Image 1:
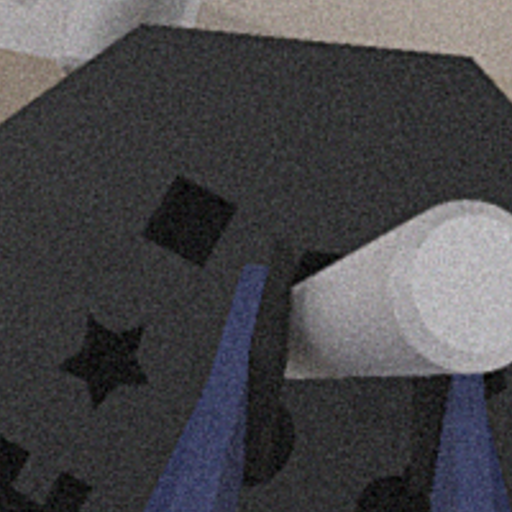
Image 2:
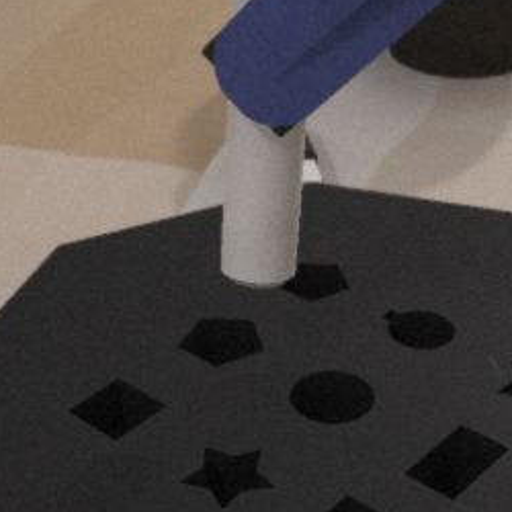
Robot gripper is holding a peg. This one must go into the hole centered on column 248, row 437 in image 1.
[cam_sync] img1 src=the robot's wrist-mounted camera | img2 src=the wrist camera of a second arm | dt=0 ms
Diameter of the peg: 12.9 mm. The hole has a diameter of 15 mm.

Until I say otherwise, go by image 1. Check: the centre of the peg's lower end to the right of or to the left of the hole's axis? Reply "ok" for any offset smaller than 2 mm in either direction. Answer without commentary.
Right
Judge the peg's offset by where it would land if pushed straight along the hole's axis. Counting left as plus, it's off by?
-8 mm
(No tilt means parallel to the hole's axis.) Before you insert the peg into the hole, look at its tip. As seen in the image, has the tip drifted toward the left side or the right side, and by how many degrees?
The left side, 12 degrees
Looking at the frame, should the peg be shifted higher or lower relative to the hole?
Lower
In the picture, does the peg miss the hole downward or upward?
It misses upward in the picture.
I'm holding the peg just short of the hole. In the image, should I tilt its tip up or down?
Down
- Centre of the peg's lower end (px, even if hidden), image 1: (297, 334)
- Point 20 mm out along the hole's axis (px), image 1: (235, 440)
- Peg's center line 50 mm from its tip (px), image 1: (375, 312)
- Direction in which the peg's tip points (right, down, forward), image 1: [-0.27, 0.24, 0.93]
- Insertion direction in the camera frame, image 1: [-0.06, 0.27, 0.96]
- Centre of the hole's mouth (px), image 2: (332, 396)
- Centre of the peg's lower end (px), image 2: (257, 277)
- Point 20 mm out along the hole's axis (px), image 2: (334, 300)
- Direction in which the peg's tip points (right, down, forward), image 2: [-0.07, 0.87, 0.49]
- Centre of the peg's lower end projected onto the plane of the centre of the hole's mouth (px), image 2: (259, 357)
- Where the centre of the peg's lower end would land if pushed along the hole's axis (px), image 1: (301, 342)
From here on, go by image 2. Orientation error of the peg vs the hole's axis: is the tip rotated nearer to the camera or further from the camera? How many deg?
Nearer, 11 deg
